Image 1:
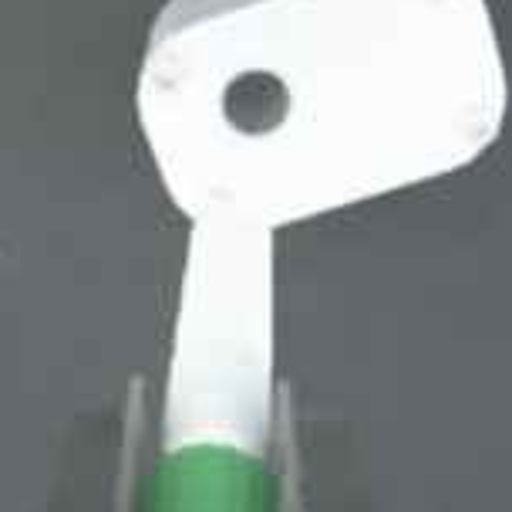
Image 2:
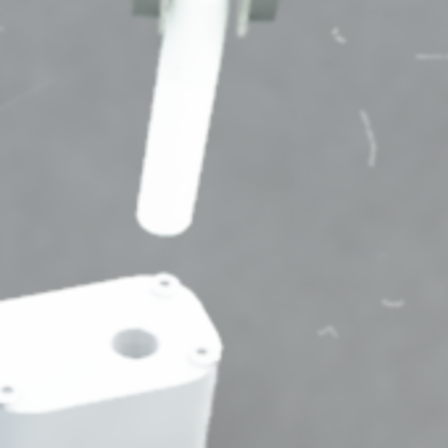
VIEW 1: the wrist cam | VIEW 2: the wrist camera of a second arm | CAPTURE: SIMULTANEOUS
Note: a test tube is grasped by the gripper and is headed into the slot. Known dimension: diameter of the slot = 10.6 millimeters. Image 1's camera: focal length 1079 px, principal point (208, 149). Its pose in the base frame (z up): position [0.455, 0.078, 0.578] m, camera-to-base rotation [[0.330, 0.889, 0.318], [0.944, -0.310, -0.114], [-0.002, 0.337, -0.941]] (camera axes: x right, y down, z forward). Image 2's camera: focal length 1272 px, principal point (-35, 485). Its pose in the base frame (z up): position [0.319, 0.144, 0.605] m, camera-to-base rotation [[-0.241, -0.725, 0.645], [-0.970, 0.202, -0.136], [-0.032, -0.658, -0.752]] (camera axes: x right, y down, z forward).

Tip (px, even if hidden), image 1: (232, 235)
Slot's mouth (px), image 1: (257, 105)
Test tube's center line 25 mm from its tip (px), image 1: (223, 341)
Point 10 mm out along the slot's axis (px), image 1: (259, 126)
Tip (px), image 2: (163, 220)
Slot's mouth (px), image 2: (134, 340)
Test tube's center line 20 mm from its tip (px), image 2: (178, 130)
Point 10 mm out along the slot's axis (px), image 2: (138, 303)
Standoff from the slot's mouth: 22.6 mm
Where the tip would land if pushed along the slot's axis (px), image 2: (154, 307)
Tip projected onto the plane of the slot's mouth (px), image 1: (229, 173)
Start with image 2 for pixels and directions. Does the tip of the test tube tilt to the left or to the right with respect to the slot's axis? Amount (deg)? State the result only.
3° left
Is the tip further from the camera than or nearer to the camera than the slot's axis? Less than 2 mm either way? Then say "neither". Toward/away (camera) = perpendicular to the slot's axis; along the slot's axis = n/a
Further
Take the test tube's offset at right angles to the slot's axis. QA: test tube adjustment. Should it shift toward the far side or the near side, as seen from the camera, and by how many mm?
Near side, 10.9 mm
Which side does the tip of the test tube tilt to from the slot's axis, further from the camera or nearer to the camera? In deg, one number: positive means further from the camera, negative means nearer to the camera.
-3
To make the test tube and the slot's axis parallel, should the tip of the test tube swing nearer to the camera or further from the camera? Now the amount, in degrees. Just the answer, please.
3° further
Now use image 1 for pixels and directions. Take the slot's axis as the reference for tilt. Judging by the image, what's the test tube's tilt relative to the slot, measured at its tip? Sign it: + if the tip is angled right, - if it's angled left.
3°
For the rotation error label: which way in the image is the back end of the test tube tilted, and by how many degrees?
Left, 3°
